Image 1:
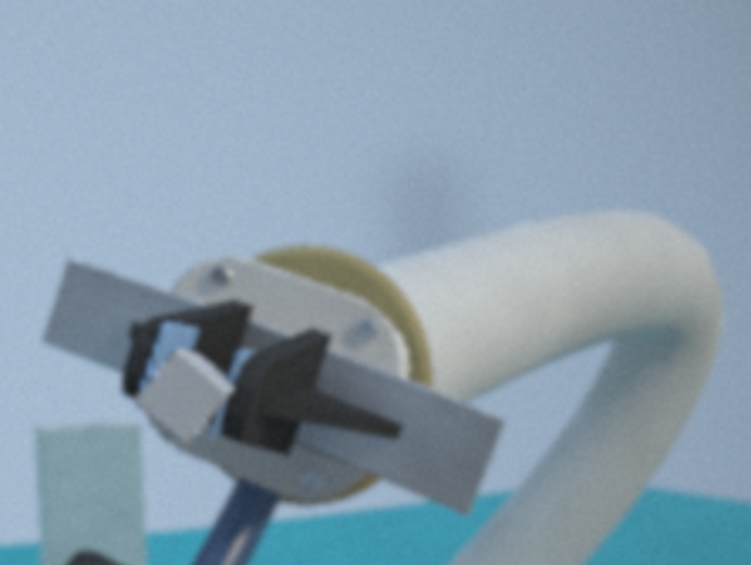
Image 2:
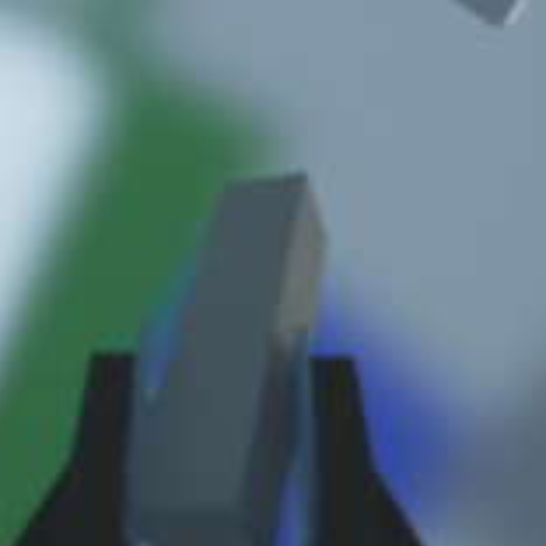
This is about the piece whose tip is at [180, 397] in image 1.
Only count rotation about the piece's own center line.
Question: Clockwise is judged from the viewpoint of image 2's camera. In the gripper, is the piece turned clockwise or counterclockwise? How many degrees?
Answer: Counterclockwise, 18.4°
